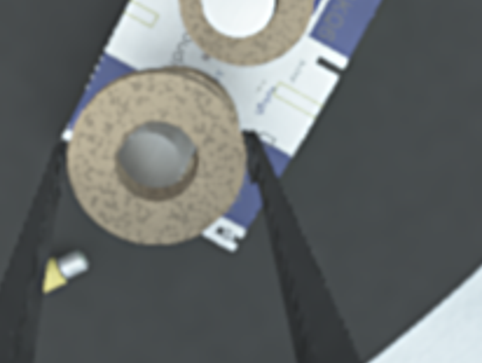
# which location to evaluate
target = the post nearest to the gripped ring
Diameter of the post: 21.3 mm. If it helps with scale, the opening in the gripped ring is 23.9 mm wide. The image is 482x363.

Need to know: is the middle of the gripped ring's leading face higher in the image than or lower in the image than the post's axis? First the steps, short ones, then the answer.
Leading end at [157, 150], post at [148, 165]
Gap along the axis ≈ 6.4 mm
Pushed straight on, it lands at [161, 144]
Its miss has a component of 21.0 px up in the image
Scale that way ≈ 3.05 px/mm
Offset = 21.0 / 3.05 = 6.9 mm
So: Higher
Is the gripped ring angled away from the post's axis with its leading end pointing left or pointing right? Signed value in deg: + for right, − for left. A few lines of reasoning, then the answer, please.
Leading end at [157, 150]
10 mm back along its center line: [156, 159]
If it were straight, that would be at [150, 159]
The difference has a component of 6.3 px right
At about 3.41 px/mm, that's 6.3 / 3.41 = 1.8 mm
Its back end leans asin(1.8 / 10) = 10° that way, so its leading end points left
So: -10
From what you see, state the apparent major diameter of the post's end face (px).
67 px
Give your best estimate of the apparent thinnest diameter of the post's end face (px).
62 px
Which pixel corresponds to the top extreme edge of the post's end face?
[148, 132]
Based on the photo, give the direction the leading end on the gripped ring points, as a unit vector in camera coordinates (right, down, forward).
[-0.01, -0.14, 0.99]
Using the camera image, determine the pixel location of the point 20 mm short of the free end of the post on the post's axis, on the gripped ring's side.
[134, 184]
